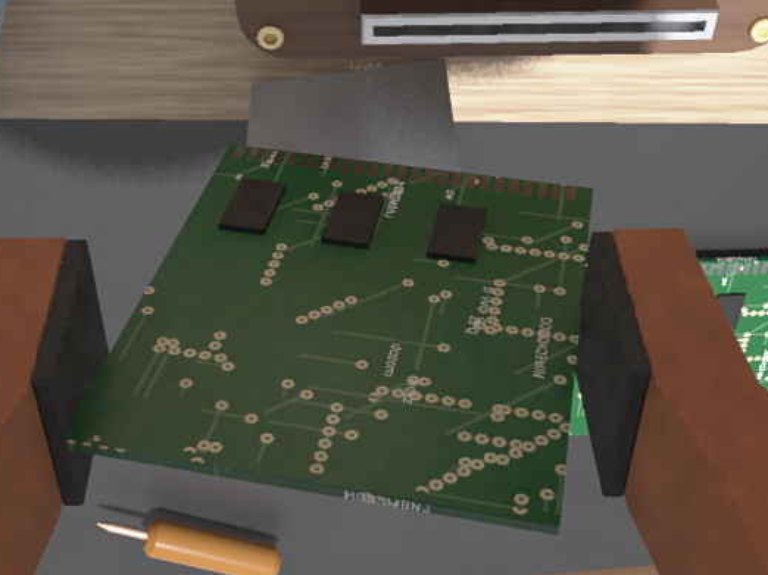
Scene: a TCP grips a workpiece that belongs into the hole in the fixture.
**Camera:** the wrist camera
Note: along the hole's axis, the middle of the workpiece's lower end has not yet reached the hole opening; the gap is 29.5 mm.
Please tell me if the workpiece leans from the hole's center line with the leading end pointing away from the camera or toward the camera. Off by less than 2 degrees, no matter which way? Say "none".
away
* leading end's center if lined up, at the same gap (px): (567, 142)
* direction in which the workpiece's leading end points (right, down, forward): [0.22, -0.57, 0.79]
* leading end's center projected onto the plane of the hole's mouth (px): (397, 54)
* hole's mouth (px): (539, 28)

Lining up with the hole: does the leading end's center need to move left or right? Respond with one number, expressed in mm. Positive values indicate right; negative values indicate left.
23.1

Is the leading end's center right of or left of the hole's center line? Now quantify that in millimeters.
left, 23.1 mm
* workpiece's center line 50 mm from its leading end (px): (326, 407)

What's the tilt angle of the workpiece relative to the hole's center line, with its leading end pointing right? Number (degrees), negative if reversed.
12

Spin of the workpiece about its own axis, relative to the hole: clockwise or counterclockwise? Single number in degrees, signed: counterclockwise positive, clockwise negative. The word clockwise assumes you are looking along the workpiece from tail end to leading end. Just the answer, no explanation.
0

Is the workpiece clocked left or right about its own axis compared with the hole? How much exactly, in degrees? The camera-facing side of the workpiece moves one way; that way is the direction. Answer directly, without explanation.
0 degrees
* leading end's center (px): (406, 169)
